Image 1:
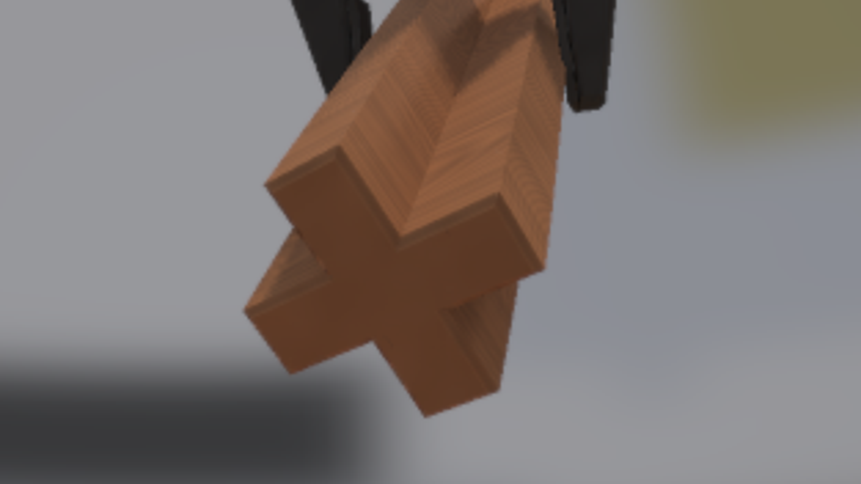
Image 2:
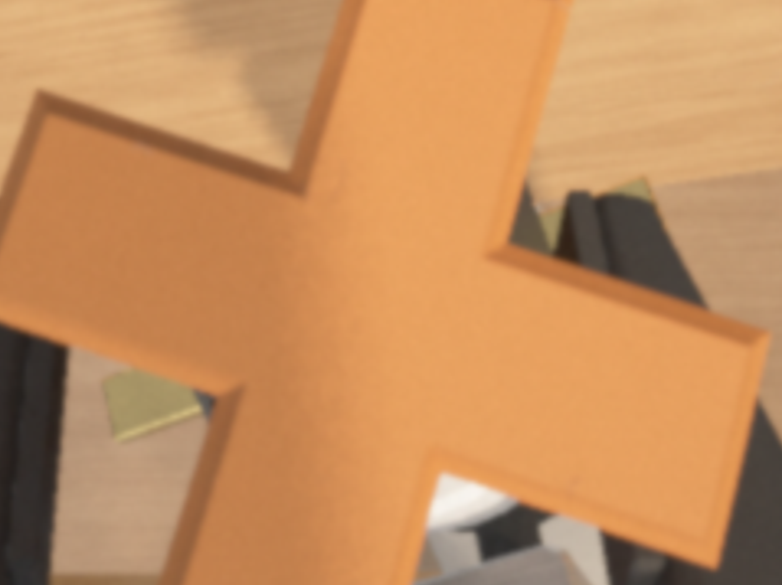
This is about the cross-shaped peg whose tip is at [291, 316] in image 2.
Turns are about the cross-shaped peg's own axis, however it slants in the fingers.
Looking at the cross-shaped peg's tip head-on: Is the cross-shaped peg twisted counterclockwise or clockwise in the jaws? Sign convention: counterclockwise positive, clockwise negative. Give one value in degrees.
18
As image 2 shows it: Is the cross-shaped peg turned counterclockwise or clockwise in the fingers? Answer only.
clockwise
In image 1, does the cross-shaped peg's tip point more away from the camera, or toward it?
toward
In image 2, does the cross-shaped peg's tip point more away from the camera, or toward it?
away
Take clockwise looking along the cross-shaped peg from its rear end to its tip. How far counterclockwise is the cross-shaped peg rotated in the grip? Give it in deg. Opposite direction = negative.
-18
